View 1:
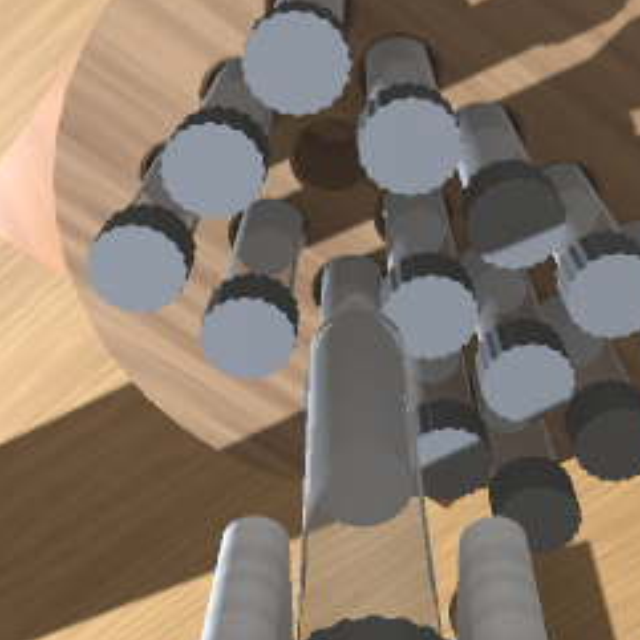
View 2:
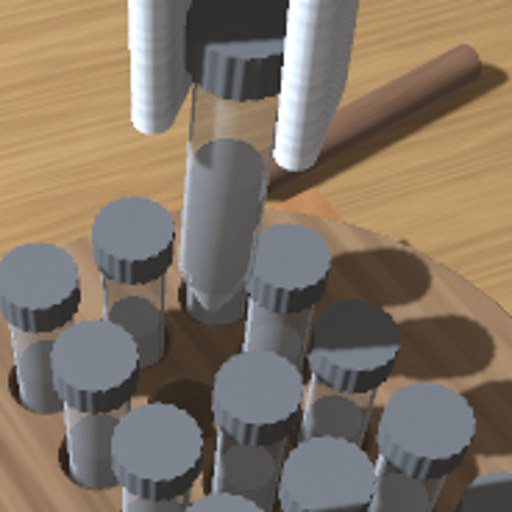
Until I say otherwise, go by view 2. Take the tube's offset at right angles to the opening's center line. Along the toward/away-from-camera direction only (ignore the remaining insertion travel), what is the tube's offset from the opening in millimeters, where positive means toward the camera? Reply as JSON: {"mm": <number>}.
{"mm": 5}
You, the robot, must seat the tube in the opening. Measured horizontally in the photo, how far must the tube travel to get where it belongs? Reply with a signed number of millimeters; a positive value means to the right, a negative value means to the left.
-3 mm
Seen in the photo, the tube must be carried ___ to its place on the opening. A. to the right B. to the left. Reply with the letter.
B
